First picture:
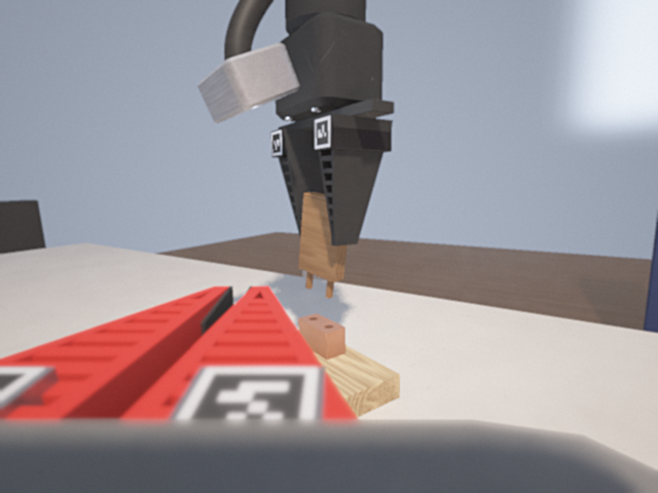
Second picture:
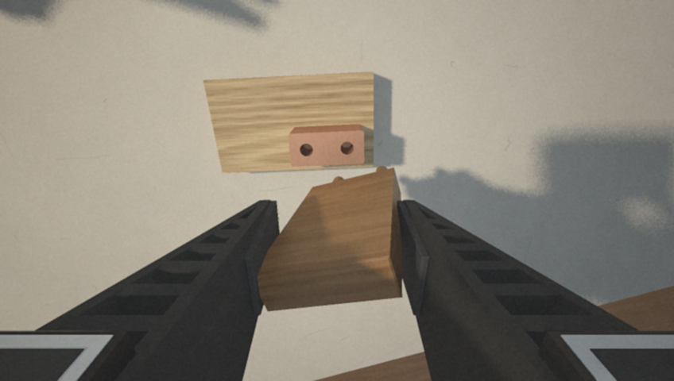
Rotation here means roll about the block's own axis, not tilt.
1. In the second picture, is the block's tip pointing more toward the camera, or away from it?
away
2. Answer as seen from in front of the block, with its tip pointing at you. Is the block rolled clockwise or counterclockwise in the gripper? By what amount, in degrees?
clockwise, 18°
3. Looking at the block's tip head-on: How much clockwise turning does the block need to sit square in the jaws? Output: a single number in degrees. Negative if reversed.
-18
